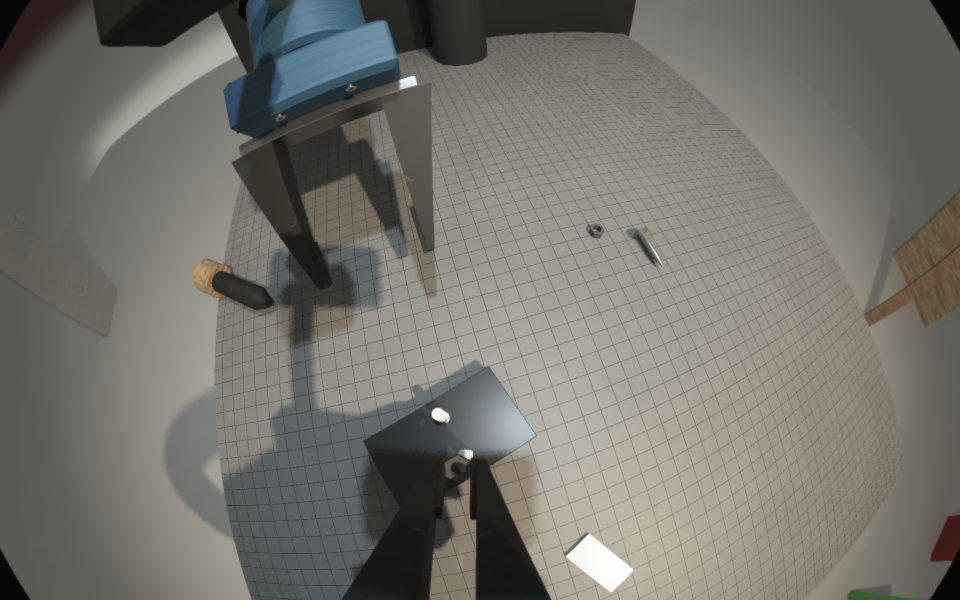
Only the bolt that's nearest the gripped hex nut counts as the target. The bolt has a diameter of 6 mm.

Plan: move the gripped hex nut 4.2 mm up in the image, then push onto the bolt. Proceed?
Not yet. Swing the gripped hex nut's back end 3 deg left and 8 deg up in the image, pivoting on its leading end. Then make that move, and guide it straight on.
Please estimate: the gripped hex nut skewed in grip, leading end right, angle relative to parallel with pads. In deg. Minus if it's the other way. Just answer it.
0
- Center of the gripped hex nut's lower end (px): (458, 466)
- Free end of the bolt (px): (463, 455)
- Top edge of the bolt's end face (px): (463, 449)
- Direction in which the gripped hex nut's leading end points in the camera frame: [0.00, 0.30, 0.95]
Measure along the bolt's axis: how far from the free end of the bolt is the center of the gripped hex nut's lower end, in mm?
Unclear from nearly end-on: about 13 to 30 mm. A look from the side would settle it.
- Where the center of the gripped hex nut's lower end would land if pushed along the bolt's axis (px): (463, 464)
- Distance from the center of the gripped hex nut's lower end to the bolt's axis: 4.2 mm
